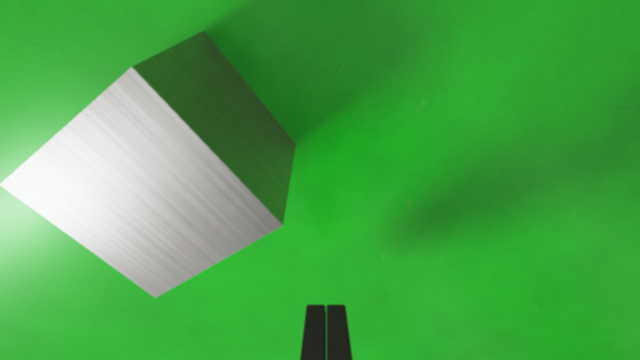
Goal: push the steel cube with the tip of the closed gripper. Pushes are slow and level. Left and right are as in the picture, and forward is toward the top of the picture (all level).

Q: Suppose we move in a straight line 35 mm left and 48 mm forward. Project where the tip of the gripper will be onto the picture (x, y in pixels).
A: [211, 217]

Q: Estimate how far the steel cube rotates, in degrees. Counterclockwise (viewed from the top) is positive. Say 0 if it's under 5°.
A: 0

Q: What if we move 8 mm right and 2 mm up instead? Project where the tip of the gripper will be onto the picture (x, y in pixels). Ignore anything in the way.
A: [347, 327]

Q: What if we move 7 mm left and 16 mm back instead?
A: [306, 348]
